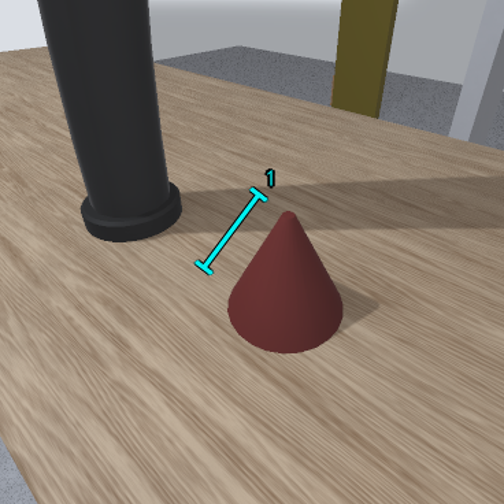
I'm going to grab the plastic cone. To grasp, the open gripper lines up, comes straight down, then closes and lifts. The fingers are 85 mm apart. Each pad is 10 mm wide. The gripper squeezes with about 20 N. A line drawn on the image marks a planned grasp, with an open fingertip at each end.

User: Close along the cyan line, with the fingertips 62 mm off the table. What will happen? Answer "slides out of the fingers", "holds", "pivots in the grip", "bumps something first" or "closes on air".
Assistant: closes on air
